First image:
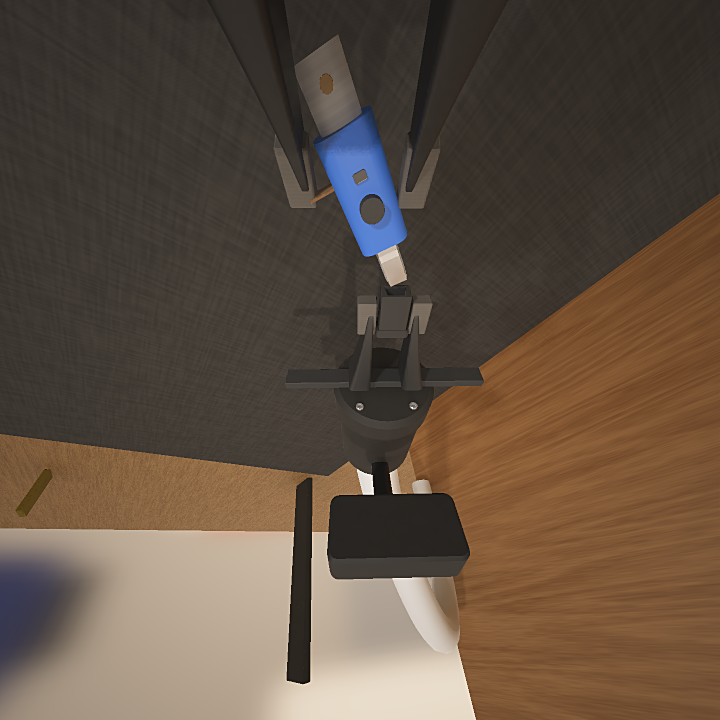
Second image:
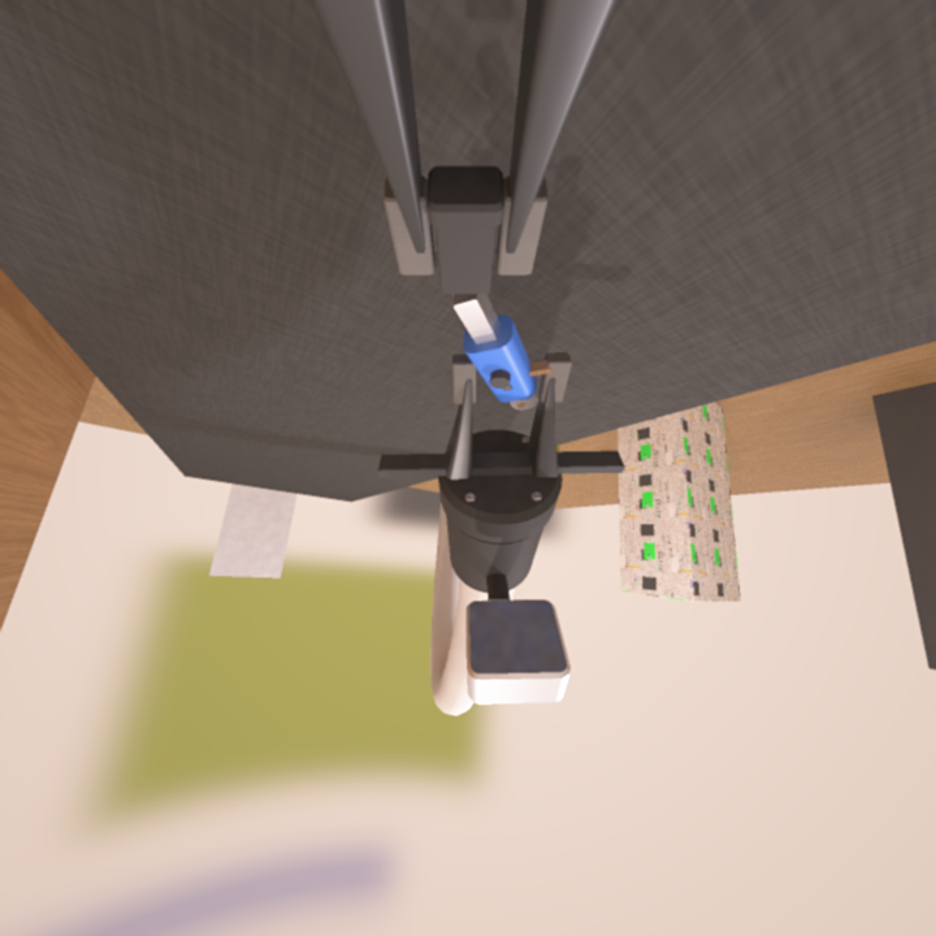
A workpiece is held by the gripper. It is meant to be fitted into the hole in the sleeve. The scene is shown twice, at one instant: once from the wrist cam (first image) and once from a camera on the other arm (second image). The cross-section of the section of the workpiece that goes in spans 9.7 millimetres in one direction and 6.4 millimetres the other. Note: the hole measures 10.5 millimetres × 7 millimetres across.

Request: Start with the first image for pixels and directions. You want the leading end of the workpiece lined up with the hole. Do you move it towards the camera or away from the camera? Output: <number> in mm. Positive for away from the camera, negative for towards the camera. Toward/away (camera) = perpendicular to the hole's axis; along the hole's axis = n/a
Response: -0.2
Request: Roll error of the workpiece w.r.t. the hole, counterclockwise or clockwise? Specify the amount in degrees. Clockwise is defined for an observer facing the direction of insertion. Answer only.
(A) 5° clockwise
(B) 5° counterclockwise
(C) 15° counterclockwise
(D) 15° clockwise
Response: B
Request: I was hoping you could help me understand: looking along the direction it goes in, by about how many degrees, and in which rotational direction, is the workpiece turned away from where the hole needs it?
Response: 5° counterclockwise
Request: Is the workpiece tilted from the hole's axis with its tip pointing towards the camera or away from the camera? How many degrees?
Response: 6° away
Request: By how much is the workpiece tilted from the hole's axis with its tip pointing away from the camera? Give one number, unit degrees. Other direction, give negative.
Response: +6
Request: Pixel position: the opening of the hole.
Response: x=395, y=290
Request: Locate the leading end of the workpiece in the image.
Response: x=397, y=279
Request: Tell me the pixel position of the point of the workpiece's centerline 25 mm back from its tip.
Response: x=378, y=227
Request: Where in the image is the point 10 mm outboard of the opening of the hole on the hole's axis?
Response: x=398, y=271
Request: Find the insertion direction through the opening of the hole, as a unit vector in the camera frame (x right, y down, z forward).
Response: [-0.01, 0.64, 0.77]
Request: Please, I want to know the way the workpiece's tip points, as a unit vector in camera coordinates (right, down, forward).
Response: [0.40, 0.56, 0.72]
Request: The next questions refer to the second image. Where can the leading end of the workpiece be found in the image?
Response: x=465, y=294
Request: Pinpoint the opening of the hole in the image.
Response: x=465, y=279
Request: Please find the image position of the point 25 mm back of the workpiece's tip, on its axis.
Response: x=492, y=344
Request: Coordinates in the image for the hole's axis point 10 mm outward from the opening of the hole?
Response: x=465, y=305
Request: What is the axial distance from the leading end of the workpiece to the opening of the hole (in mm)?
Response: 5.9
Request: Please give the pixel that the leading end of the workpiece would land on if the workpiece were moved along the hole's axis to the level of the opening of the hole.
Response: x=465, y=279
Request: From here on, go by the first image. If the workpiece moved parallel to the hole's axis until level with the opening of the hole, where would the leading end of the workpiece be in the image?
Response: x=395, y=290
